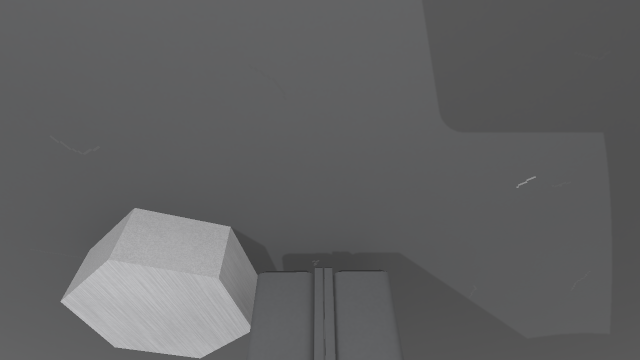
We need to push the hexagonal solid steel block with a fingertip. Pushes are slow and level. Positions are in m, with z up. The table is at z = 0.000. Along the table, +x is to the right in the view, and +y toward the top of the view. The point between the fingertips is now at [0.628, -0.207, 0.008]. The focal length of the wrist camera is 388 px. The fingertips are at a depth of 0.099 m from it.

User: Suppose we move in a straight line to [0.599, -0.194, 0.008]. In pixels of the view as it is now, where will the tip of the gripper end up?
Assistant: [198, 261]

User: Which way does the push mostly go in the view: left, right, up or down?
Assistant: left

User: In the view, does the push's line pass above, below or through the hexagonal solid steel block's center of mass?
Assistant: Above it

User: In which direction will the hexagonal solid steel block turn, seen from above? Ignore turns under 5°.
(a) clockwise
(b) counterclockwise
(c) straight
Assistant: b
